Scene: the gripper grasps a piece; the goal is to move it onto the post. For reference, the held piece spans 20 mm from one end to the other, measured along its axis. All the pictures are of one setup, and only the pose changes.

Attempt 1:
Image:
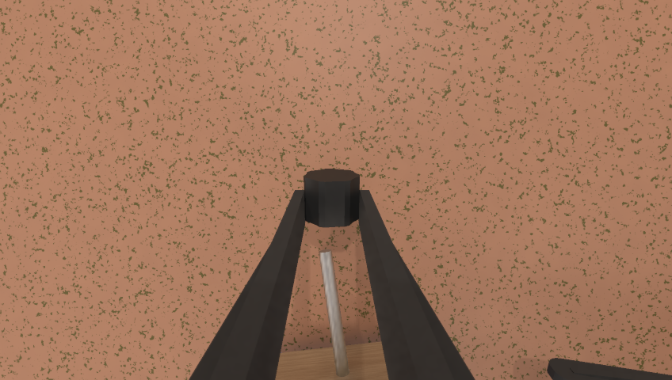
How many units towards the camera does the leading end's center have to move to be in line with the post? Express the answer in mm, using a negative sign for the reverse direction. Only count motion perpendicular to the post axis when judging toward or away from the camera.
3.3
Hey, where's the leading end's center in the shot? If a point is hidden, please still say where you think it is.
[331, 217]

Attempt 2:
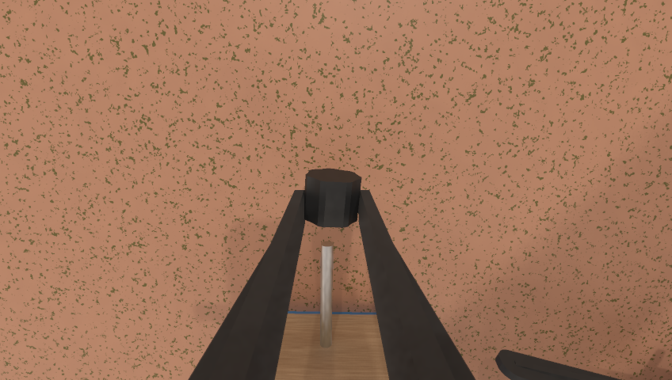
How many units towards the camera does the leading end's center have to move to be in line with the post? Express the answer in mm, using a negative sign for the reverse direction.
-0.3
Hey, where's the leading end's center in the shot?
[330, 217]

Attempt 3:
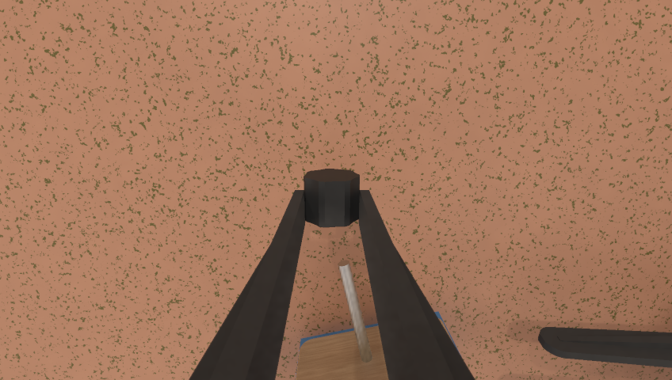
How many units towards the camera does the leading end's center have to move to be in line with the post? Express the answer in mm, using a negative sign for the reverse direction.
-5.0
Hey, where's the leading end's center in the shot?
[331, 217]

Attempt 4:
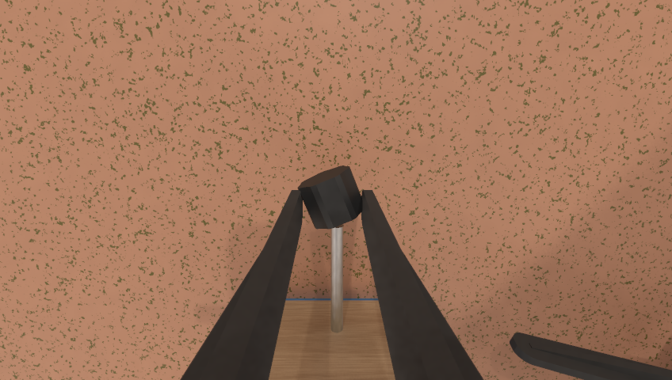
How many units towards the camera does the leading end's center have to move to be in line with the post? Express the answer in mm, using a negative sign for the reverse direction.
-0.3
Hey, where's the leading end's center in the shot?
[339, 216]
